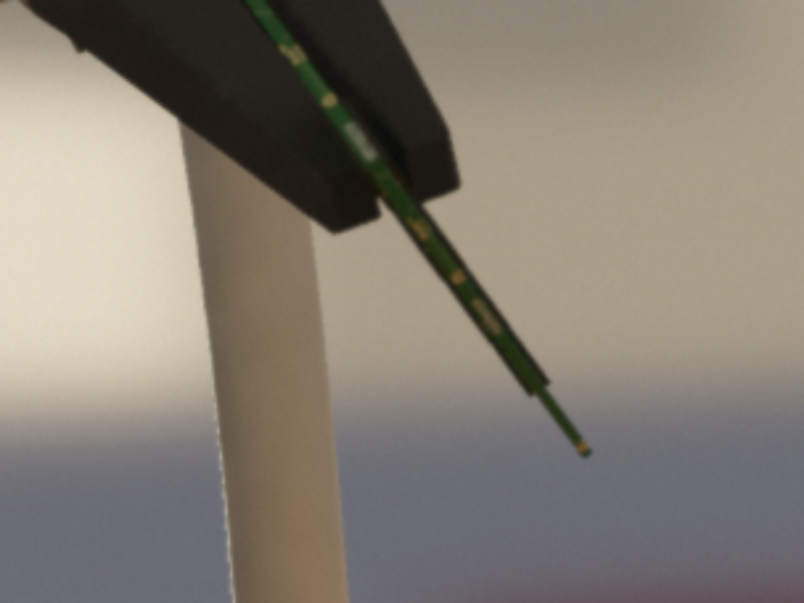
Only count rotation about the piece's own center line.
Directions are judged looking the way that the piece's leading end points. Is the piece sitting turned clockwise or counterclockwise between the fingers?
Clockwise
